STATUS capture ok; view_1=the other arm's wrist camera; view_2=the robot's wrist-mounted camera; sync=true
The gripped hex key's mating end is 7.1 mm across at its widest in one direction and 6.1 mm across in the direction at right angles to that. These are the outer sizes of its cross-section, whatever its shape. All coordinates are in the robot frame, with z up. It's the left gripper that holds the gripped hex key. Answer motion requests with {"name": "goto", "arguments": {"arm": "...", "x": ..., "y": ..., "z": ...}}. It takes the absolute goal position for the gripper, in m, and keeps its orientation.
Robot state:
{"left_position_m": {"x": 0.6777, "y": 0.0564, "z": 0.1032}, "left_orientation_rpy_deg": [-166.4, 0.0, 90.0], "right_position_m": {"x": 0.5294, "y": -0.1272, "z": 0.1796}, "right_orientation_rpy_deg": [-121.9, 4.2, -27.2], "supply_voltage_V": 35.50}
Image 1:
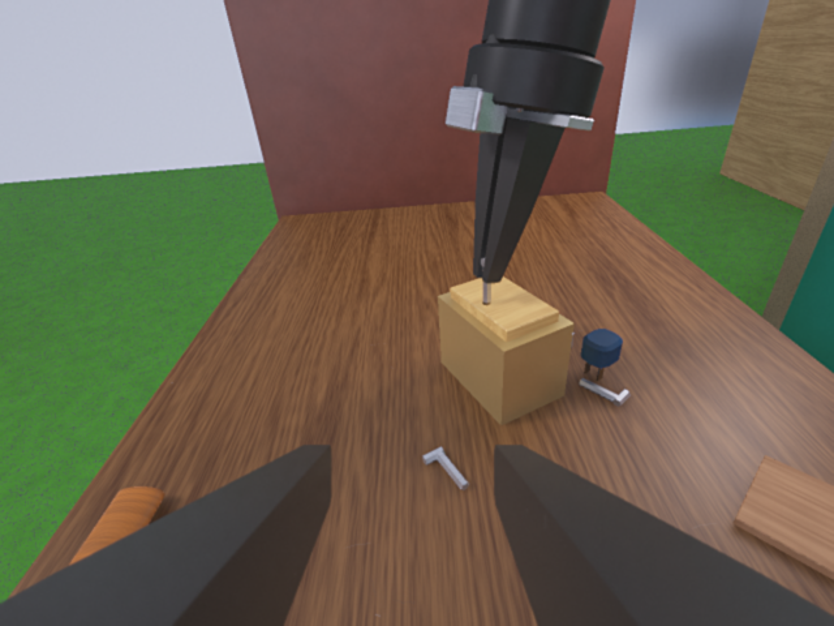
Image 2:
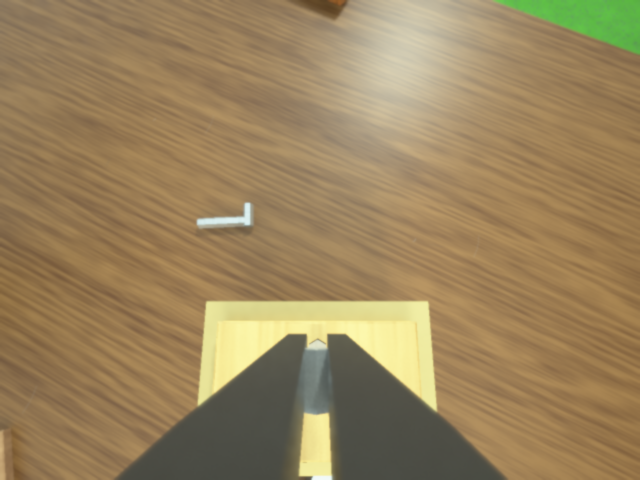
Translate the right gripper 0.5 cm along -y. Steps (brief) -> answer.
Now at {"x": 0.5294, "y": -0.1272, "z": 0.1796}
Move by {"x": 0.0000, "y": -0.0050, "z": 0.0000}
x: 0.5294 + 0.0000 = 0.5294
y: -0.1272 - 0.0050 = -0.1322
z: 0.1796 + 0.0000 = 0.1796
Final answer: {"name": "goto", "arguments": {"arm": "right", "x": 0.5294, "y": -0.1322, "z": 0.1796}}
